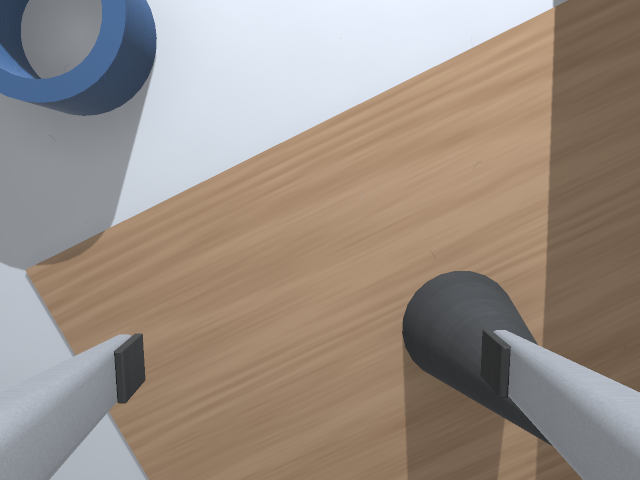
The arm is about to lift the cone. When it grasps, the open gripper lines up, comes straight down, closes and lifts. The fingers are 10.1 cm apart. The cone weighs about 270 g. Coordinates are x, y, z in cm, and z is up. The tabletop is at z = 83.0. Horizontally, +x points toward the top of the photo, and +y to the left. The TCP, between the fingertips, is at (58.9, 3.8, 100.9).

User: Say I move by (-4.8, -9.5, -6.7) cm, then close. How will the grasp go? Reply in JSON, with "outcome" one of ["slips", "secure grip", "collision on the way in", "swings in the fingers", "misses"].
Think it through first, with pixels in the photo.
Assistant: Open fingertips: (408, 396) and (620, 393)
Their height above the table: 11.2 cm
Way in: clear.
The fingers overlap it by 2.3 cm from their tips.
Width at the pads: 2.8 cm
Once gripped, the pads press on it about 15° from head-on.
Weight: about 270 g
Center of mass: (481, 348), 0.5 cm horizontally from the middle of where it's gripped
The pads can hold that.
Answer: {"outcome": "secure grip"}

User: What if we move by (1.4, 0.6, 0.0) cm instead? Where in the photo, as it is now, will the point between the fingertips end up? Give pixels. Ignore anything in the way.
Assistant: (293, 310)
